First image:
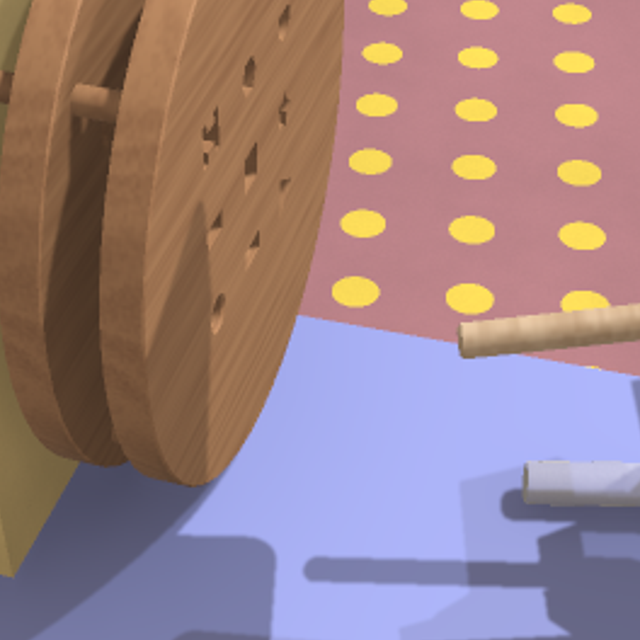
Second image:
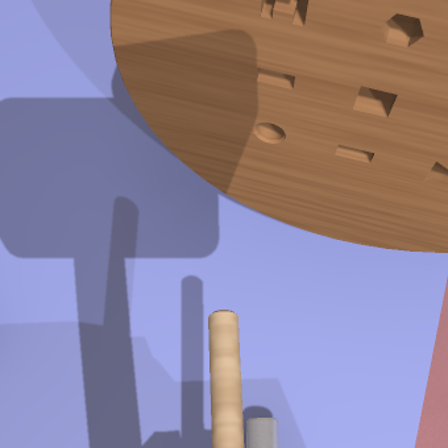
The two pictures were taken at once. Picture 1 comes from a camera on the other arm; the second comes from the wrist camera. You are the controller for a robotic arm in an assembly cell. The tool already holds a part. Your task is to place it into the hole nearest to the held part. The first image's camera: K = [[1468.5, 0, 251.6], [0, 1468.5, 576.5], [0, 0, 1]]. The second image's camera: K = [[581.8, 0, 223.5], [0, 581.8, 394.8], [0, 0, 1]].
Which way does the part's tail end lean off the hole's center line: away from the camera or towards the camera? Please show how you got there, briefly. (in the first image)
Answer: If it were straight, the part would be seen about 83° from end-on
It's seen about 91° from end-on
Its tail end leans 91 - 83 = 8° away from the camera, so its tip points towards the camera
Answer: Away
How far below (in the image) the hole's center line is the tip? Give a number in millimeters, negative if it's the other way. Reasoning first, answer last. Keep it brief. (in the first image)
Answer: Tip at (458, 341), hole at (218, 313)
Gap along the axis ≈ 44.9 mm
Pushed straight in, it lands at (219, 293)
Its miss has a component of 19.6 px up in the image
Scale that way ≈ 5.49 px/mm
Offset = 19.6 / 5.49 = 3.6 mm
Answer: -3.6
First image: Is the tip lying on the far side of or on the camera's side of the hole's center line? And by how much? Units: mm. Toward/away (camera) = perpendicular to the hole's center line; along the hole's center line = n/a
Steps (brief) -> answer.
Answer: The first image: tip at (458, 341), hole at (218, 313)
The second image: tip at (223, 314), hole at (269, 133)
Let g be the gap along the axis, d the offset away from the first image's camera, and s the offset downward in the first image
s ≈ -3.6 mm
In the first image it looks 42.7 mm out along the axis: 0.96 g + 0.28 d = 42.7
In the second image it looks 0.8 mm across the axis (right is positive): 0.81 d - 0.58 s = 0.8
Solving: g = 44.9 mm, d = -1.6 mm
Answer: Camera's side, 1.6 mm
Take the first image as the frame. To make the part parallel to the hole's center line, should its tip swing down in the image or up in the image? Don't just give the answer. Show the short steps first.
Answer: Tip at (458, 341)
20 mm back along its center line: (572, 329)
If it were straight, that would be at (570, 364)
The difference has a component of 34.9 px up in the image
At about 5.82 px/mm, that's 34.9 / 5.82 = 6.0 mm
Its tail end leans asin(6.0 / 20) = 17° that way, so its tip points down in the image
Answer: Up
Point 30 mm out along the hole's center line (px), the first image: (374, 345)
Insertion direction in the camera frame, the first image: [-0.95, -0.23, 0.22]
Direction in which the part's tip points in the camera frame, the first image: [-0.99, 0.09, 0.13]
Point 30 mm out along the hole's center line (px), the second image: (235, 254)
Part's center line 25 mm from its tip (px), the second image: (227, 429)
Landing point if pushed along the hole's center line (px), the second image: (275, 124)
